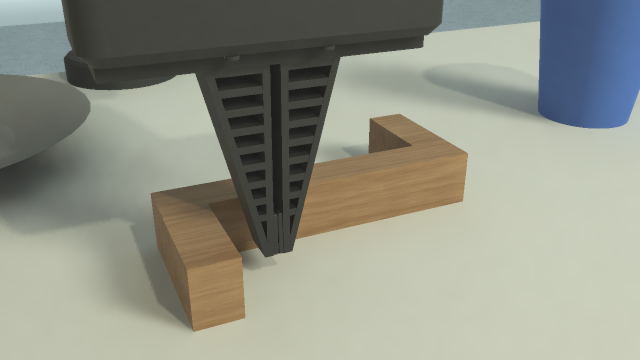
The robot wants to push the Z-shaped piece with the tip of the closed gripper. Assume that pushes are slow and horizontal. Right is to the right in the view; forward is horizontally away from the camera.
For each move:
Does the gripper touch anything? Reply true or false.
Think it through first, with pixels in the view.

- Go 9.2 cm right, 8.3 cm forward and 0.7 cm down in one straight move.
Path of the gripper's tip: [272, 245] to [456, 175]
Height above the table: 1.1 cm to 0.4 cm
After 3.6 cm, a finger hits the Z-shaped piece at [332, 179].
Answer: true
